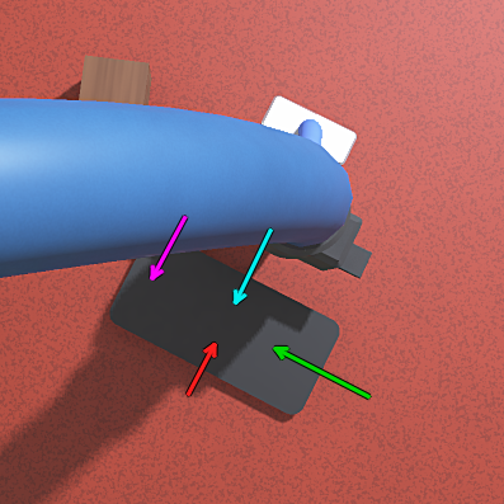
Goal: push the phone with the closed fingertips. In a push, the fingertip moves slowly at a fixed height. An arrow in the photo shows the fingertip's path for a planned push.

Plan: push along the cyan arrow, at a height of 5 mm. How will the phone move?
It slides along with almost no turn.

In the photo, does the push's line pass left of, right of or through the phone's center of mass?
Through it

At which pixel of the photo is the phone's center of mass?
(224, 322)

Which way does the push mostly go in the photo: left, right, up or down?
down

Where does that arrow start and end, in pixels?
From (270, 230) to (235, 302)
